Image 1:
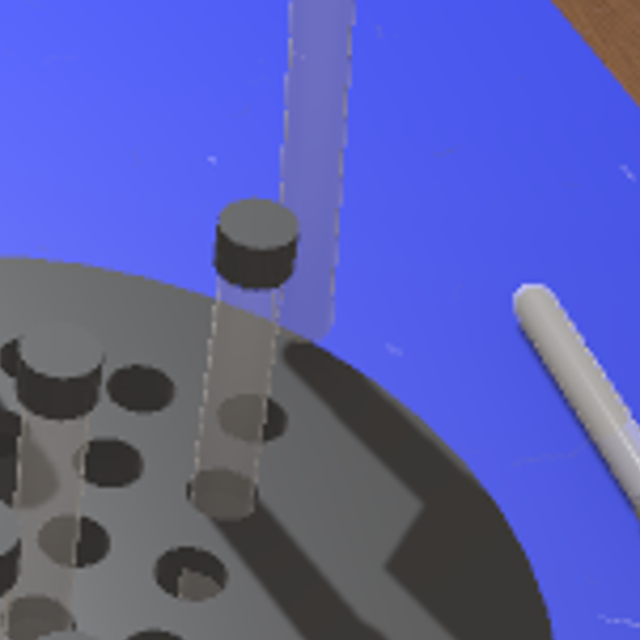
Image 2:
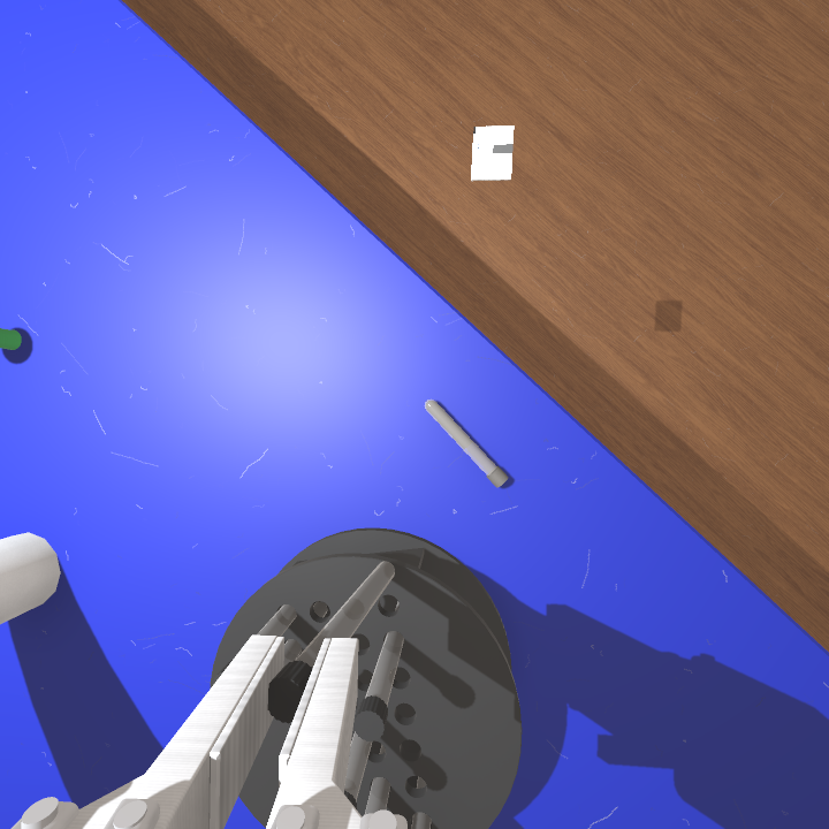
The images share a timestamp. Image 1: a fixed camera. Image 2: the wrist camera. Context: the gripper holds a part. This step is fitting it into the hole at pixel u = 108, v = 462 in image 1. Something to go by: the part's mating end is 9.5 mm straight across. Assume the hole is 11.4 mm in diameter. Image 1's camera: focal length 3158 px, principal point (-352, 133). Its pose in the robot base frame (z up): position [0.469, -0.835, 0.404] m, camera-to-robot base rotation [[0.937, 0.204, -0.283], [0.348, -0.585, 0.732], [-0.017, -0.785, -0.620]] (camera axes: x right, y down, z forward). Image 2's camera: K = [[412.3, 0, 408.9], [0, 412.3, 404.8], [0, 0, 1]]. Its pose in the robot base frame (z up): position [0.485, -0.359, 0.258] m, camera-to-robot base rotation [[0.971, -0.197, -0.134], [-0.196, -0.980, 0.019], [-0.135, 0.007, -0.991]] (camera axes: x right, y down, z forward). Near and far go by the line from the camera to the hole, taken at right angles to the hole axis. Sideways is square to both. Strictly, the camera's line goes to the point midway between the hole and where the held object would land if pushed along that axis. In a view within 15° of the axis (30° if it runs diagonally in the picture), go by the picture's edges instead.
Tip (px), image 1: (301, 327)
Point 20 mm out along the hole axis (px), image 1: (117, 370)
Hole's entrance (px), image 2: (359, 644)
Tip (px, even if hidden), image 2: (386, 570)
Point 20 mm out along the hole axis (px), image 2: (348, 669)
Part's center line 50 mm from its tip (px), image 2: (351, 615)
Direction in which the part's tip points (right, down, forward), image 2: [0.22, 0.04, 0.98]
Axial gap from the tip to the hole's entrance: 4 mm
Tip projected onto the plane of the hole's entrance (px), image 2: (387, 566)
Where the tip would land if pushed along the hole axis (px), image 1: (299, 345)
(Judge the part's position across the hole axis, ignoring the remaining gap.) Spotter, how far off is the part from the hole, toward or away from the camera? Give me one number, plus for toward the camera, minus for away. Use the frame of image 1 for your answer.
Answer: -34 mm
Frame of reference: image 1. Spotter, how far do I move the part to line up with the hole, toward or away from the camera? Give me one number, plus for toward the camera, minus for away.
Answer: +34 mm
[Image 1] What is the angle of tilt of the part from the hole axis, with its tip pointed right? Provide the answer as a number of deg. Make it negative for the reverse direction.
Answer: 4
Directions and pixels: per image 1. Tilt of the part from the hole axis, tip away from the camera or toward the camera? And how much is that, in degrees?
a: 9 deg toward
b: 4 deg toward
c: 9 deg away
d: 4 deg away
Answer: b
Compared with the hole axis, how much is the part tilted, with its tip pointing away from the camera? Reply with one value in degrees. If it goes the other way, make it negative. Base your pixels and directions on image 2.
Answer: 1
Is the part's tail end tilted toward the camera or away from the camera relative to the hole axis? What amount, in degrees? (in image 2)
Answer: Toward, 1 deg
